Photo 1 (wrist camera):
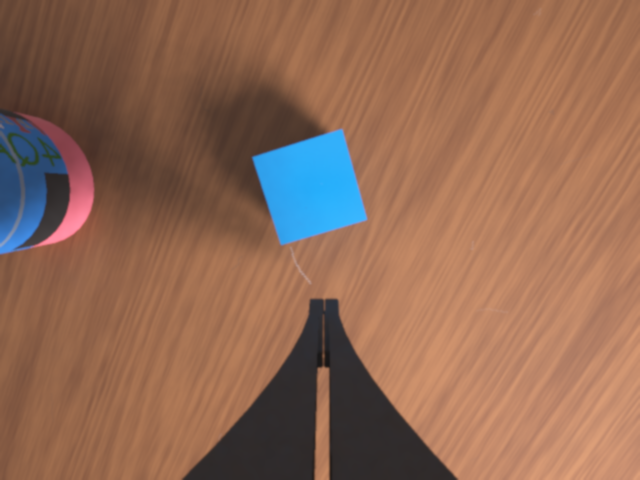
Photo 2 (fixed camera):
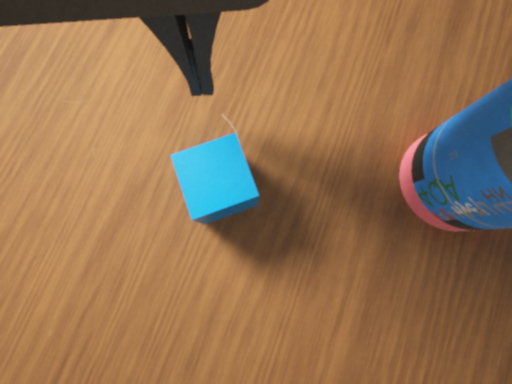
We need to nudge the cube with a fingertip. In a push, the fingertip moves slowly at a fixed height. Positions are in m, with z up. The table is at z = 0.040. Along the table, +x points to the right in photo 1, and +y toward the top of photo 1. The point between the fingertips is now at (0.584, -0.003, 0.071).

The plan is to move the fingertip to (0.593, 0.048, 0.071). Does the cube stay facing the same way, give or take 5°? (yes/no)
no
